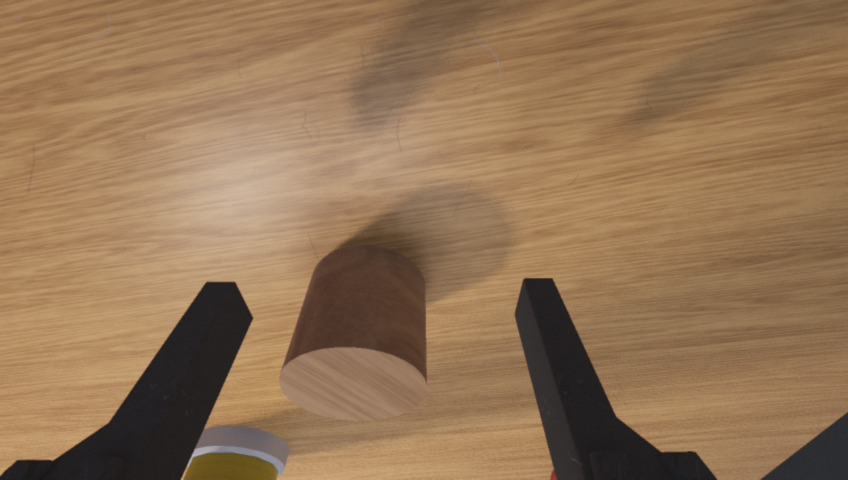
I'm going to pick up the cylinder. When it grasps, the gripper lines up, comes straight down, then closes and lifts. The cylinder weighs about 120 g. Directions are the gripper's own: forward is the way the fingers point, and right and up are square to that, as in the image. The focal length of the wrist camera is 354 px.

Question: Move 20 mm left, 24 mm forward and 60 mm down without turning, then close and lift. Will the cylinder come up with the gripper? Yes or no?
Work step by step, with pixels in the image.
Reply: Open fingertips: [262, 344] and [447, 341]
Their height above the table: 39 mm
Way in: clear.
The fingers overlap it by 22 mm from their tips.
Width at the pads: 65 mm
Once gripped, the pads press on it head-on.
Weight: about 120 g
Center of mass: [362, 331], 3 mm horizontally from the middle of where it's gripped
The pads can hold that.
Answer: Yes

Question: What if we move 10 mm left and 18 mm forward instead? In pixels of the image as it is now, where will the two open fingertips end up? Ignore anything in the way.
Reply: [236, 263] and [481, 260]

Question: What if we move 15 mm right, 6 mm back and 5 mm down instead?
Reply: [288, 323] and [564, 320]

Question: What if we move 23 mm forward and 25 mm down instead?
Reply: [284, 298] and [497, 296]

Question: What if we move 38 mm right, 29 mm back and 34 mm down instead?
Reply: [360, 435] and [634, 432]
